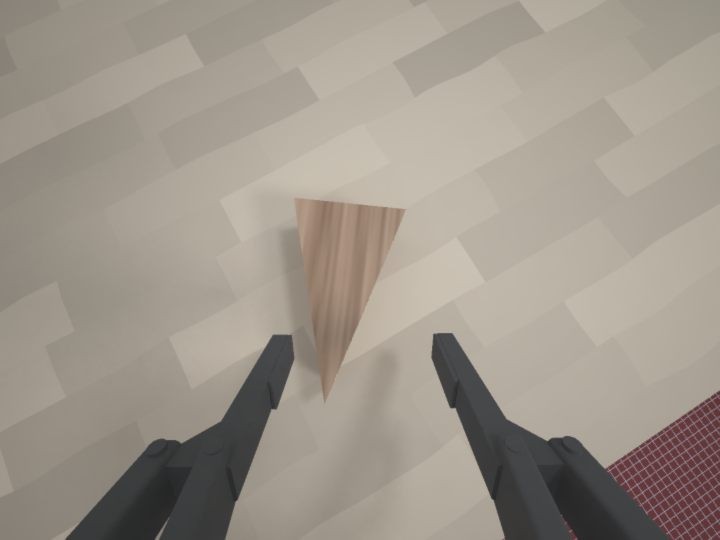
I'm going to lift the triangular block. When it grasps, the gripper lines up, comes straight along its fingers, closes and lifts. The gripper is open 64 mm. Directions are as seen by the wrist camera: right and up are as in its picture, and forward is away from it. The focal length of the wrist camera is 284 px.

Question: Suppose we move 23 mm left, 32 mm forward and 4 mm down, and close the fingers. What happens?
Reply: It's held firmly, and lifts cleanly.

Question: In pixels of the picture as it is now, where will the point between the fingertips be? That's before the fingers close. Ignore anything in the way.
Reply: [322, 338]

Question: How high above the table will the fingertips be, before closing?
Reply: 23 mm
